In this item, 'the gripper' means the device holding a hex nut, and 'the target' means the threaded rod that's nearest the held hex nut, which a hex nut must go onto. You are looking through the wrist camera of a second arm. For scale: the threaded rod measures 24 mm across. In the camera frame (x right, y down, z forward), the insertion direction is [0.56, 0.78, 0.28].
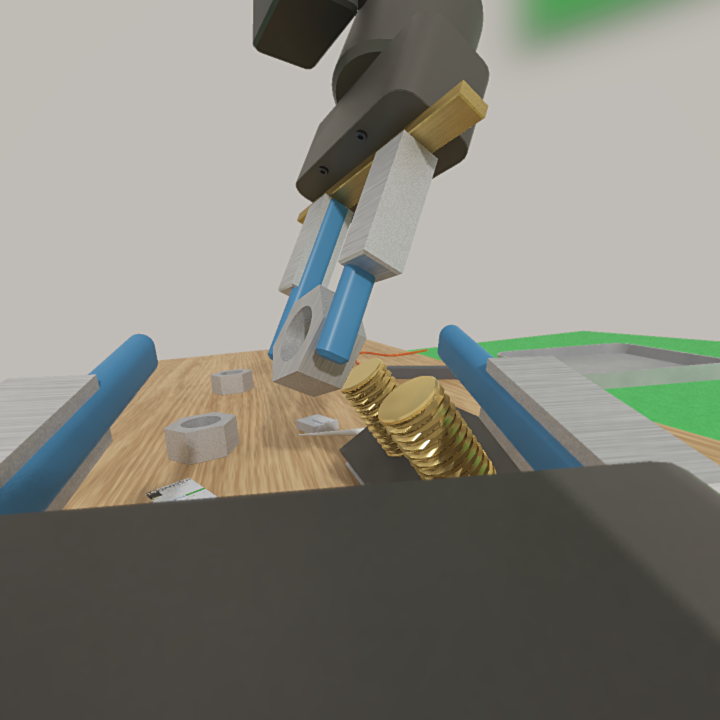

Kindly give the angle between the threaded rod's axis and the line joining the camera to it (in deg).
71.9
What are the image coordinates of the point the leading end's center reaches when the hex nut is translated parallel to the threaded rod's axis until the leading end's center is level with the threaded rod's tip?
(355, 377)
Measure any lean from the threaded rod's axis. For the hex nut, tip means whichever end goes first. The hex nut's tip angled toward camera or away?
away
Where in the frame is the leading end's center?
(336, 351)
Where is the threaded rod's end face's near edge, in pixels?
(364, 379)
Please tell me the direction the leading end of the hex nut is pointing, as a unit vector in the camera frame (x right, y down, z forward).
[0.79, 0.37, 0.48]
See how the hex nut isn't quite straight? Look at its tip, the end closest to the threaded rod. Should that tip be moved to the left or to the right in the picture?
Left
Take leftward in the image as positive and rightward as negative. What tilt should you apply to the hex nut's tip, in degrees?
26.2°
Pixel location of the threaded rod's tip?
(359, 373)
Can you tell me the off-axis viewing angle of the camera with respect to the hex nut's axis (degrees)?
64.3
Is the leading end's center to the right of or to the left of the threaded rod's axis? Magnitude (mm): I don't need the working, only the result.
3 mm left
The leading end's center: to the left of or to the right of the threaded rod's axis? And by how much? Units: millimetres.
3 mm left
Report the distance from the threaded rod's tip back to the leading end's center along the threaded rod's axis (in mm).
14
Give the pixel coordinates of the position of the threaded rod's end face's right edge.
(378, 358)
